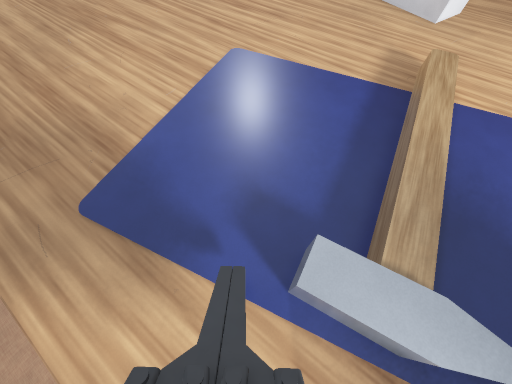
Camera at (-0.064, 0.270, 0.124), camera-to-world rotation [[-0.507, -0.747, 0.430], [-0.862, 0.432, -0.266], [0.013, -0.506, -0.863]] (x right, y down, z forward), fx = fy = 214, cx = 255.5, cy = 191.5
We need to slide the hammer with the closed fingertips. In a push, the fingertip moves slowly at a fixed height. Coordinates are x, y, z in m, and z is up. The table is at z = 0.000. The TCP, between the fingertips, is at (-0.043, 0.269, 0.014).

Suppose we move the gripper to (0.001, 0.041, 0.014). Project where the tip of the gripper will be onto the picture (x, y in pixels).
(445, 85)

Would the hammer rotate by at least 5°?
Yes.

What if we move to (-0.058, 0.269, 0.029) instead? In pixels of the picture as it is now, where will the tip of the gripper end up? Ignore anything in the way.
(247, 302)
